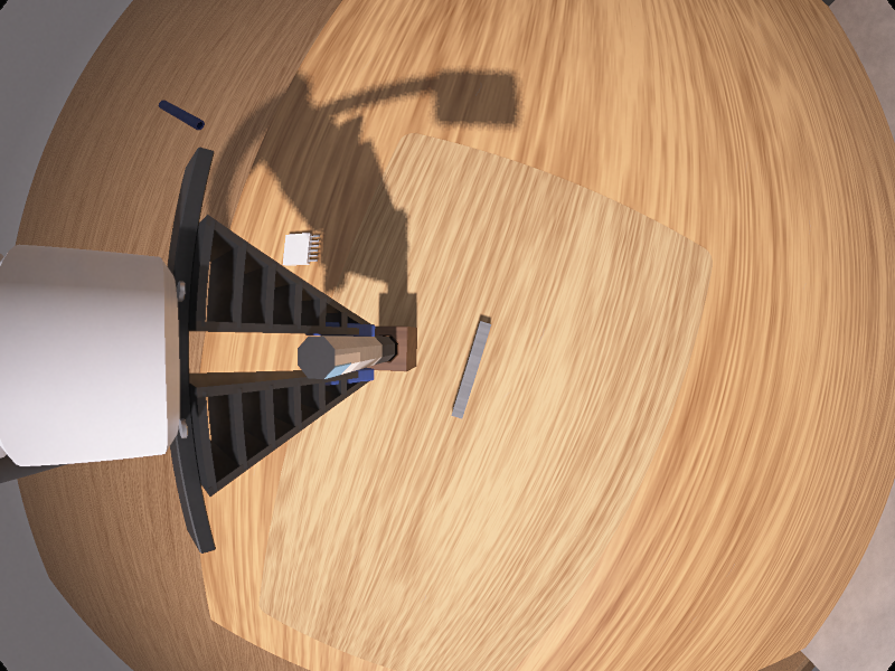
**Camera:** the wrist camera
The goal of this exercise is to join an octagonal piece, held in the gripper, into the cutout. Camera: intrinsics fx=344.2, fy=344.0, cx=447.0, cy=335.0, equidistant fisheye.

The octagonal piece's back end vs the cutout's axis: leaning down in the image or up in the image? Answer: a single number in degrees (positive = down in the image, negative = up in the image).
0
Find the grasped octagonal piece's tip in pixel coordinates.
(382, 348)
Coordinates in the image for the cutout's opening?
(385, 348)
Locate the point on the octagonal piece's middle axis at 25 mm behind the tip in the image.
(368, 350)
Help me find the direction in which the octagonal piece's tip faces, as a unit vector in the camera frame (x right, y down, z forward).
[0.08, 0.00, 1.00]
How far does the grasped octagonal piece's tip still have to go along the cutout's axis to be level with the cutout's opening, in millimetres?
Unclear when looking along the axis: probably 0 to 8 mm. A look from the side would settle it.
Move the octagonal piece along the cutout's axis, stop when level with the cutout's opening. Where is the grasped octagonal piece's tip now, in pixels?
(385, 348)
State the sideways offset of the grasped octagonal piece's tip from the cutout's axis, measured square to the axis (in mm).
0.0
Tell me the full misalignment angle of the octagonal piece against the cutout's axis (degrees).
0
